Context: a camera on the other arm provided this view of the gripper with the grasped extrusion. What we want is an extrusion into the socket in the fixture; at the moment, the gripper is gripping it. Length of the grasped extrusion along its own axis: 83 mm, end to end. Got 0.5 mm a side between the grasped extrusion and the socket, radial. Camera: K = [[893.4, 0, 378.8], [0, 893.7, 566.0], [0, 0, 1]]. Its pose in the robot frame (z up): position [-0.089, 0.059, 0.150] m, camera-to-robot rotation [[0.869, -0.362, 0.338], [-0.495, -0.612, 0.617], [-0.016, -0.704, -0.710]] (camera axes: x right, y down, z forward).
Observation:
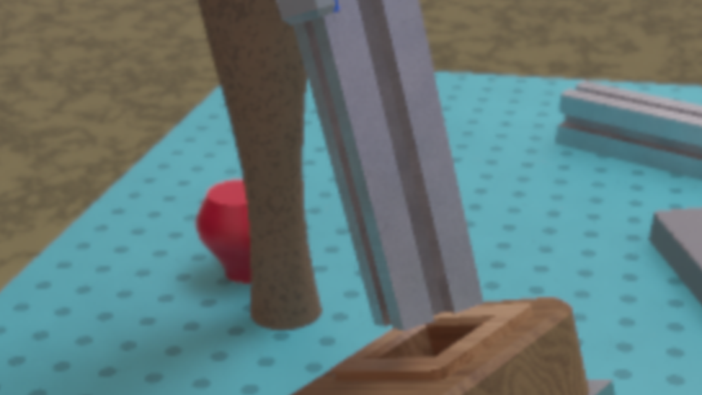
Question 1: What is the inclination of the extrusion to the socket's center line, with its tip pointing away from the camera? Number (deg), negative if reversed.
-5
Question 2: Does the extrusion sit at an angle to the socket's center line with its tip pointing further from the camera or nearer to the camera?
nearer
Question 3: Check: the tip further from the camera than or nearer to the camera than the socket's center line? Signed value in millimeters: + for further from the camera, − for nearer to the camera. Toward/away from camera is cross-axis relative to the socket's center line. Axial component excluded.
-3.0
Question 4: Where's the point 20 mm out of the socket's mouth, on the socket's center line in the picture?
x=404, y=253
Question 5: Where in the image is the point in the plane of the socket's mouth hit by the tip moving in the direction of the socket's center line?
x=434, y=338
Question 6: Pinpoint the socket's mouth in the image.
x=429, y=336
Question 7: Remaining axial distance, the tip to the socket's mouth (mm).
6.0 mm
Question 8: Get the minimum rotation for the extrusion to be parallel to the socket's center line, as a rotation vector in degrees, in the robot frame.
[4, -4, 2]
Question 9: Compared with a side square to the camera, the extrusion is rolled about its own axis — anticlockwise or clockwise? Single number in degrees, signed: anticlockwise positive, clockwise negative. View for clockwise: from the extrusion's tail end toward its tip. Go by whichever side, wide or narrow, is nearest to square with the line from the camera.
21
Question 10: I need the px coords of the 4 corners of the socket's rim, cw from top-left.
x=369, y=356, x=424, y=321, x=489, y=317, x=434, y=354
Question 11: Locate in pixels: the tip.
x=427, y=314
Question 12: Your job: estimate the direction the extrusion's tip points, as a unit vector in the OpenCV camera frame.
[0.26, 0.88, 0.40]
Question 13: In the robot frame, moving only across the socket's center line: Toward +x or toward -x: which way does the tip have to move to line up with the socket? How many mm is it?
0.3 mm +x
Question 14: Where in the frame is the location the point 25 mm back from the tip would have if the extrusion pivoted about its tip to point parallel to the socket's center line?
x=395, y=205
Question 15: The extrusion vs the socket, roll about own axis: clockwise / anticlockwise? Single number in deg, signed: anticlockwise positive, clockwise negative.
-25
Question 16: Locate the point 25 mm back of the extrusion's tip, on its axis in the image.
x=400, y=202
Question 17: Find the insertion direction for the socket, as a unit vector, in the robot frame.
[0.13, -0.36, -0.93]
